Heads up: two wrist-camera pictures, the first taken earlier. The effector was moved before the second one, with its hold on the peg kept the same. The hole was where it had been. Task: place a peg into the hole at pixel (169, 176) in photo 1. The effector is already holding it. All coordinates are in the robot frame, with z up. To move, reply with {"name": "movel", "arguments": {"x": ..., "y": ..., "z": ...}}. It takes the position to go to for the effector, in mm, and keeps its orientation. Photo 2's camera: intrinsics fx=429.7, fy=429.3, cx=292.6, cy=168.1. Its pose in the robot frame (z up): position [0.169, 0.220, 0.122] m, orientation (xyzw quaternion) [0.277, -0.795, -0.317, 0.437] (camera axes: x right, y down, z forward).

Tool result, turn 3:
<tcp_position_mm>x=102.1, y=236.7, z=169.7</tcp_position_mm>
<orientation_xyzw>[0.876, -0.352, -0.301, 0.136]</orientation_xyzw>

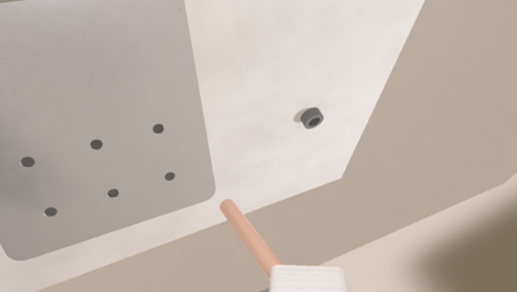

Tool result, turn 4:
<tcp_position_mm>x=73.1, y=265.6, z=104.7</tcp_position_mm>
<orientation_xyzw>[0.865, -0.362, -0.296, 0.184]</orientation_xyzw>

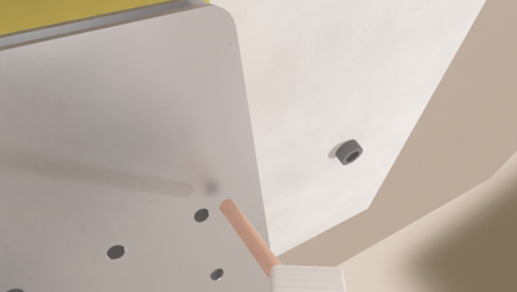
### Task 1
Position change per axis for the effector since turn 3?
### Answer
x=-29.0, y=28.9, z=-65.0
